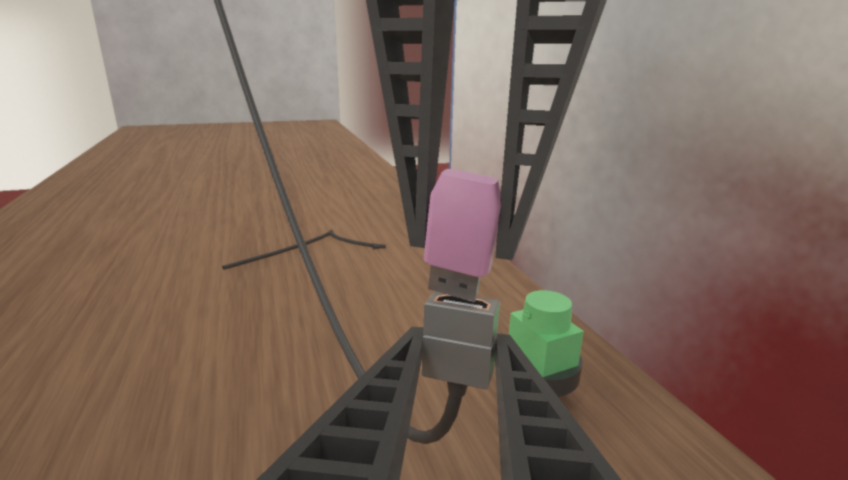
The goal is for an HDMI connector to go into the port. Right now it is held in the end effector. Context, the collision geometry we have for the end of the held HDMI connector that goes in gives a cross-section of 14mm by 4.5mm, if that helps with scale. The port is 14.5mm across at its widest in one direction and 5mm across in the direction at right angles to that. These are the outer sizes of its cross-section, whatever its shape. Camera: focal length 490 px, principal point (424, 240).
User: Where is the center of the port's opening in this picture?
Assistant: (462, 301)

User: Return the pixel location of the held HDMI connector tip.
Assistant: (453, 292)

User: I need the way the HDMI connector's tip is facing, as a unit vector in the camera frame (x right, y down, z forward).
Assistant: [-0.10, 0.90, 0.42]

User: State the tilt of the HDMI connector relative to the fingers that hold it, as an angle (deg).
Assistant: 14.5°

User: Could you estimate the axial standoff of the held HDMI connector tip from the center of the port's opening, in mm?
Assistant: 2 mm

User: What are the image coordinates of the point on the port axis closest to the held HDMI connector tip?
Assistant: (463, 295)

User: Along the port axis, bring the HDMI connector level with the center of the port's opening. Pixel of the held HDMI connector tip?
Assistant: (452, 297)

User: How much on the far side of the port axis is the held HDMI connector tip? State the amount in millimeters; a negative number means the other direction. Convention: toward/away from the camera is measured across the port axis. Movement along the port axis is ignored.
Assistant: 2

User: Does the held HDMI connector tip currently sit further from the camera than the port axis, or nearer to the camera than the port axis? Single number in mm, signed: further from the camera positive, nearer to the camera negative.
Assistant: 2

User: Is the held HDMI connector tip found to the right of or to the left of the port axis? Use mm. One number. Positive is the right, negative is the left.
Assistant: -3

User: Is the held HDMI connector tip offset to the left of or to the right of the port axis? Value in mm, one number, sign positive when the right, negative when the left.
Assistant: -3

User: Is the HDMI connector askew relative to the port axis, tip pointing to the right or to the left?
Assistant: left

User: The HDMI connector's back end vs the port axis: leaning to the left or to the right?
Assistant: right

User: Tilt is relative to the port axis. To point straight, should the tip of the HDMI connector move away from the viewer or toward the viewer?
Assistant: toward

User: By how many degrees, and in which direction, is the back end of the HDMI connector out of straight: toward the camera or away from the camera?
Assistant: 7.5°, toward the camera

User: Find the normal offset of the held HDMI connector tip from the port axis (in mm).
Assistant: 3 mm
